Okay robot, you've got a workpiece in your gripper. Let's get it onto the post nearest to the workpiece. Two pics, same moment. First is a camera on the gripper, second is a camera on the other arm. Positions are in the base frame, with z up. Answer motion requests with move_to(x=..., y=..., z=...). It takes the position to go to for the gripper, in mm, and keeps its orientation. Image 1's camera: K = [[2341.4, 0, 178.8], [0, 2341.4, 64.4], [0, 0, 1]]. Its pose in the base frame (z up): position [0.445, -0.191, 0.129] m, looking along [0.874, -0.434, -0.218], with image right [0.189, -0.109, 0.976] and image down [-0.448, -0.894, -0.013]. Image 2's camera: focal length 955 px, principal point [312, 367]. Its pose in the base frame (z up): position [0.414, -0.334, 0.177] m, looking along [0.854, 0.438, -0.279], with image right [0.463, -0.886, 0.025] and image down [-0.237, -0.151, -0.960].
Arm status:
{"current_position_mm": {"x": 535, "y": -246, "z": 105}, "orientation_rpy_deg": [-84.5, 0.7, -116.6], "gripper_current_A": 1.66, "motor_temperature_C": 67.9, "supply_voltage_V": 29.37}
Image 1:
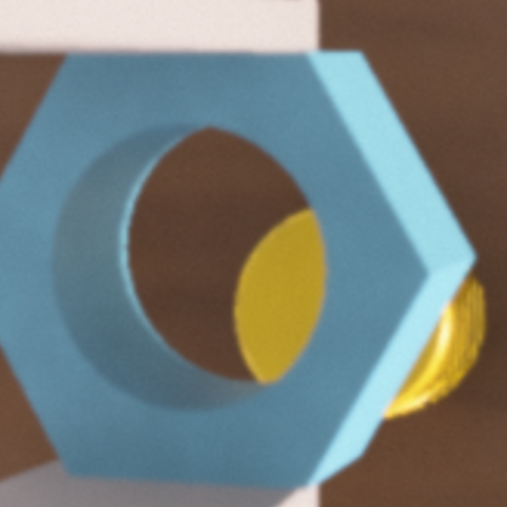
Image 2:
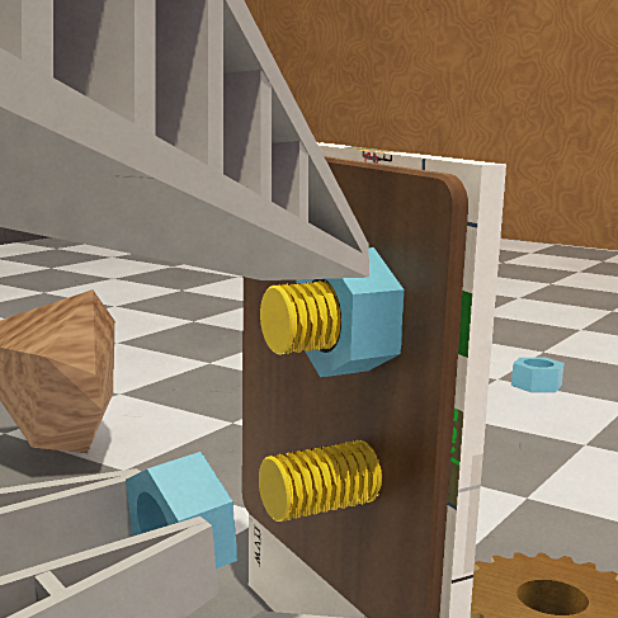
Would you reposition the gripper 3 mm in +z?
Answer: move_to(x=535, y=-246, z=108)
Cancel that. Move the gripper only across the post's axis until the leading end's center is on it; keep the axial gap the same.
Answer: move_to(x=533, y=-248, z=108)
